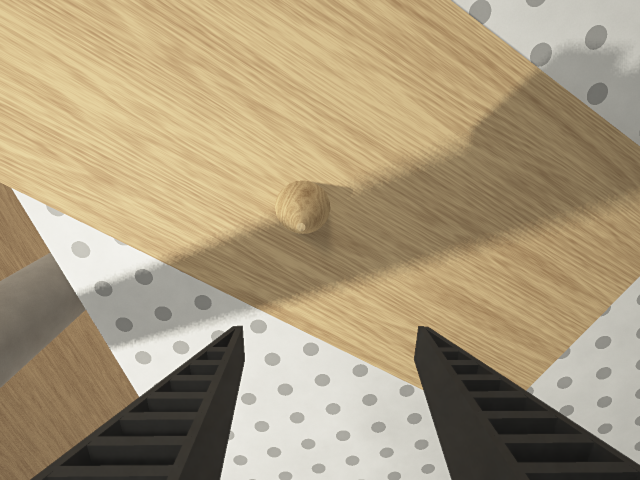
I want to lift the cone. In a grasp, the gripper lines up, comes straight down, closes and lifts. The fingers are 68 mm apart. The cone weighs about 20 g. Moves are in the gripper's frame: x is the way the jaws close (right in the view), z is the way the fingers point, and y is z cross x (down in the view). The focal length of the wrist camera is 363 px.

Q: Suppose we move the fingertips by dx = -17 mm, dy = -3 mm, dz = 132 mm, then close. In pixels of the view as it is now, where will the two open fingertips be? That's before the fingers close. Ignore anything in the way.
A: (252, 227) and (345, 228)

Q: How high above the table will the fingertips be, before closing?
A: 45 mm

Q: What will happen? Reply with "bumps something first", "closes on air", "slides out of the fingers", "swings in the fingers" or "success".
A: success
